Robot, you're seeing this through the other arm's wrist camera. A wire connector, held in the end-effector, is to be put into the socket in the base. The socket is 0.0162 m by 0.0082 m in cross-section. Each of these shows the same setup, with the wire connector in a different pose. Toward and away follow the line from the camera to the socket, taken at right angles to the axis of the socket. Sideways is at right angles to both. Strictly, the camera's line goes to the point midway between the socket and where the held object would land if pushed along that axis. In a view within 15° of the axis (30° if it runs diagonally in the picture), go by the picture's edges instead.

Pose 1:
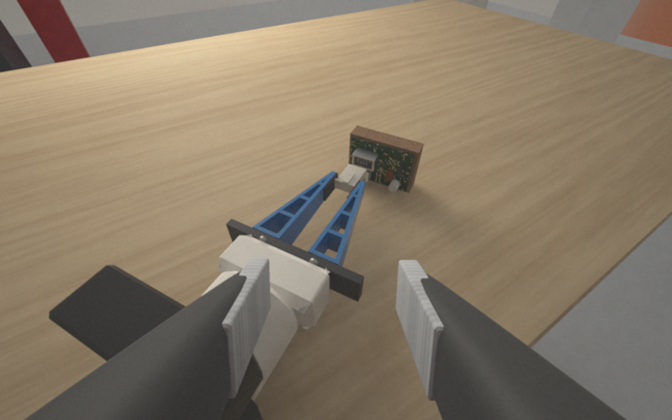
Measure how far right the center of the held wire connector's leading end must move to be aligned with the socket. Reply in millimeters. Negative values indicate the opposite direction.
0
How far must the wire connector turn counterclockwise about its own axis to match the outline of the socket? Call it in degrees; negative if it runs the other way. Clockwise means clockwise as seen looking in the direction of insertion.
0.0
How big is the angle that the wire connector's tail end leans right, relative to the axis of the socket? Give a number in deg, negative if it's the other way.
0.0
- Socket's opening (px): (362, 162)
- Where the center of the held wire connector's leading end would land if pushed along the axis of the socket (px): (362, 162)

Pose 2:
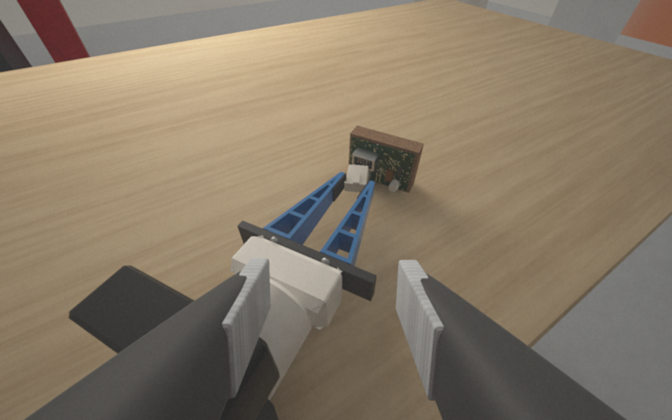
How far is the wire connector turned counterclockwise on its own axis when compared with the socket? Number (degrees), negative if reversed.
+1.7
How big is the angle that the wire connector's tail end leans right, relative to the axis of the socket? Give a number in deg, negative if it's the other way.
+17.1
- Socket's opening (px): (362, 162)
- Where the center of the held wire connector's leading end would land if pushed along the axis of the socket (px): (362, 163)

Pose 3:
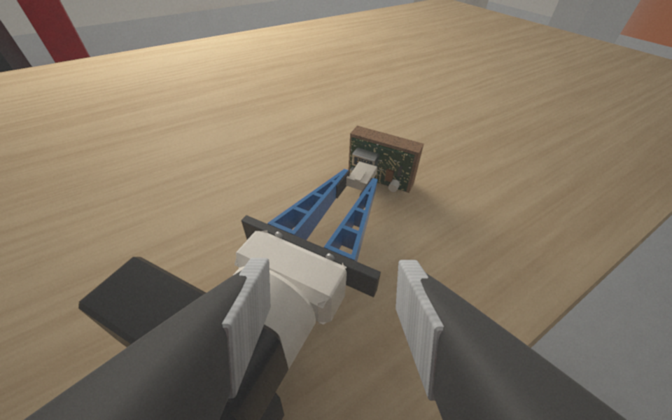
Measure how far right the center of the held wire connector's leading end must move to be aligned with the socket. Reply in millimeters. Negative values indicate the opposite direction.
-5
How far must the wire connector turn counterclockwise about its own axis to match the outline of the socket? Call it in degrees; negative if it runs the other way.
0.0
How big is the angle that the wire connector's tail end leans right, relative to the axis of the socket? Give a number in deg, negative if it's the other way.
+2.0
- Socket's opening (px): (362, 162)
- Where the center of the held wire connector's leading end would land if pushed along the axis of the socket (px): (370, 164)

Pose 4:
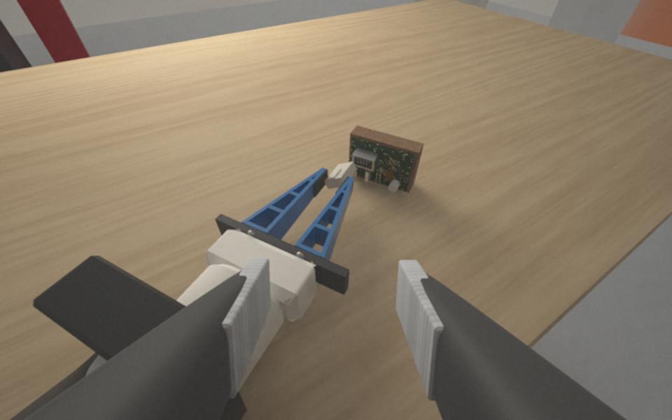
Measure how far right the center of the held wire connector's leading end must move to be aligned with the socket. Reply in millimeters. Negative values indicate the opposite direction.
+8
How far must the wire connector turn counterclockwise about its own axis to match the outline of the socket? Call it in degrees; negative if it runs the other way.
-30.4
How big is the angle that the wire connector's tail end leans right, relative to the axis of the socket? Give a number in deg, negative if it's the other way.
0.0
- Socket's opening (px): (362, 162)
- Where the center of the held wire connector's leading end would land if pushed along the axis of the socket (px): (353, 159)

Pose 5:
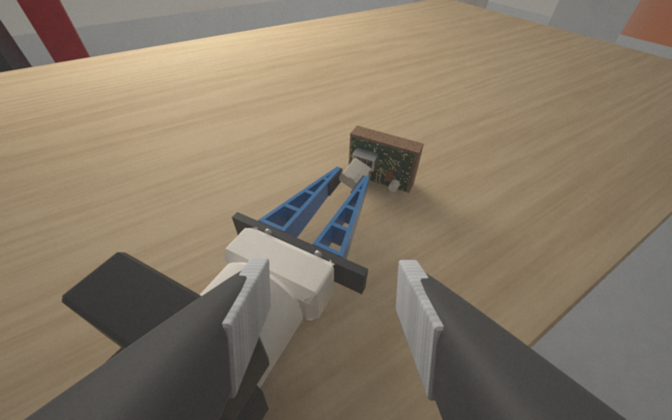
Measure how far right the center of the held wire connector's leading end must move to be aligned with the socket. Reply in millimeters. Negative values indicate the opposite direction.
-1
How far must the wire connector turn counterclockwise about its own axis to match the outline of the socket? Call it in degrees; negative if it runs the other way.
+21.2
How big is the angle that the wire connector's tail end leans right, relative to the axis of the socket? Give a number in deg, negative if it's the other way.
-0.5
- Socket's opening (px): (362, 162)
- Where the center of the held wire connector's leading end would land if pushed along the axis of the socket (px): (364, 162)
